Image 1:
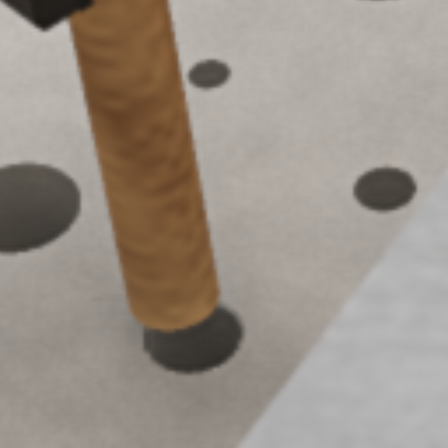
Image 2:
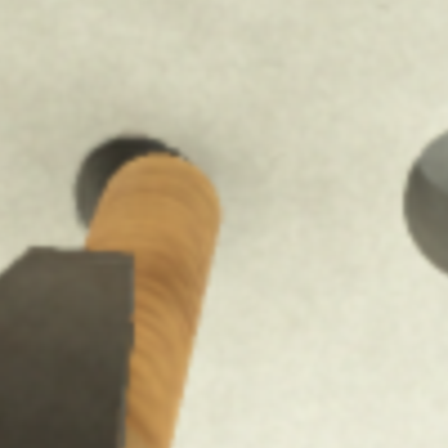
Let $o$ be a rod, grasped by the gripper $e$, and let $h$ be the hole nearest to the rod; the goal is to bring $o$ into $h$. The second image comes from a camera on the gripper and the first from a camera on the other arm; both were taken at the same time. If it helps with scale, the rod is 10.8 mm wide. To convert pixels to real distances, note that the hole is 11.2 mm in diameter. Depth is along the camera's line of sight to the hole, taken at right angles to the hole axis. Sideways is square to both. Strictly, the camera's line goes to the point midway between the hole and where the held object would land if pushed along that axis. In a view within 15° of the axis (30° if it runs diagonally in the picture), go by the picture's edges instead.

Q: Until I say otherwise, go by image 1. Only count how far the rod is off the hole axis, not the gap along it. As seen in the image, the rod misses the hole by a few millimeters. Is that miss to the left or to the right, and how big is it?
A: To the left, 2 mm
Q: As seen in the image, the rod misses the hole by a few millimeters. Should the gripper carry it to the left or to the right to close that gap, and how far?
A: To the right, 2 mm
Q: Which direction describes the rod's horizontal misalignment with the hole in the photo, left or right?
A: Left
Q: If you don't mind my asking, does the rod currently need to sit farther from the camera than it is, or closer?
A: closer
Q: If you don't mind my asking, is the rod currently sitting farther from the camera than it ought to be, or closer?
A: farther
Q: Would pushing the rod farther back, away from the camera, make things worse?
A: Yes
